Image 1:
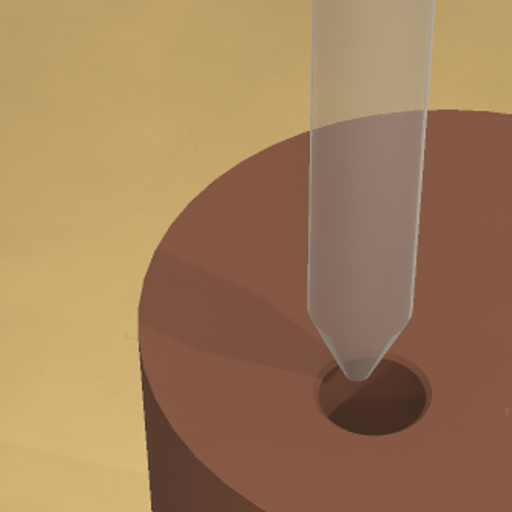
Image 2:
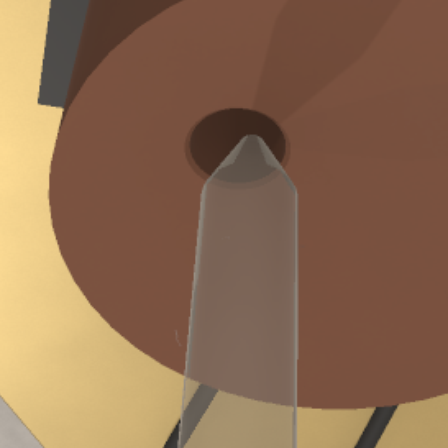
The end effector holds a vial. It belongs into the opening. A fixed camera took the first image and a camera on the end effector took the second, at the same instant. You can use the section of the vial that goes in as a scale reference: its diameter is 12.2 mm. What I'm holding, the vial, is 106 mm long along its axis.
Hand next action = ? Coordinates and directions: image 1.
Shift the vial 1.9 mm right and 2.0 mm toward the camera. Then guide it straight in.
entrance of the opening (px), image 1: (372, 391)
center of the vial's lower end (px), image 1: (357, 372)
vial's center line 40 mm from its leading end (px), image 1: (369, 102)
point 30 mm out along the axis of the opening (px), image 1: (382, 198)
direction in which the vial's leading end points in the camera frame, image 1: [0.00, 0.70, 0.72]
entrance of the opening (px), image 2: (237, 149)
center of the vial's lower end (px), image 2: (252, 143)
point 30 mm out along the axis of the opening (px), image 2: (227, 316)
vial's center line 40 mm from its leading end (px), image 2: (240, 380)
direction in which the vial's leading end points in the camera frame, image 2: [-0.02, -0.55, 0.84]
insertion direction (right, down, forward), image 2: [-0.02, -0.55, 0.84]
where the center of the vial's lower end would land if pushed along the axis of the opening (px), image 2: (252, 138)
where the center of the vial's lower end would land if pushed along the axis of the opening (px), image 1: (356, 378)
